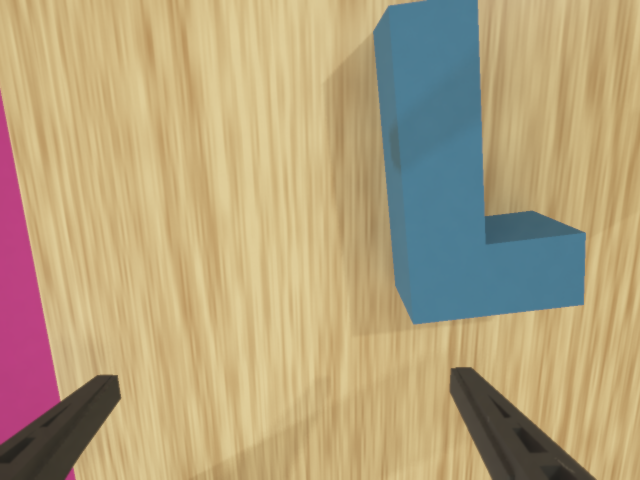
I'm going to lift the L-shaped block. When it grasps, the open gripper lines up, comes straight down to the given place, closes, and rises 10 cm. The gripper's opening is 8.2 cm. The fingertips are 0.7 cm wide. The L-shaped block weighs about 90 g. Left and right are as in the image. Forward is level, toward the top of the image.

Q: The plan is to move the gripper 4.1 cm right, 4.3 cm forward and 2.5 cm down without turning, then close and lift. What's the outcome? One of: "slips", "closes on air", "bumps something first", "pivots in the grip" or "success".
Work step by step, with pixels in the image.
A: Open fingertips: (287, 197) and (582, 190)
Their height above the table: 4.2 cm
Way in: clear.
Between the pads: nothing. They close 0.7 cm short of it.
Answer: closes on air

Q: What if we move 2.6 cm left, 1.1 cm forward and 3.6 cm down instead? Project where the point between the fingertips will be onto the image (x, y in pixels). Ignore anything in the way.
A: (210, 289)

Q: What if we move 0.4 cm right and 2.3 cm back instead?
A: (300, 461)

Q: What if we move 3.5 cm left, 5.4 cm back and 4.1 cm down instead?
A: (200, 447)
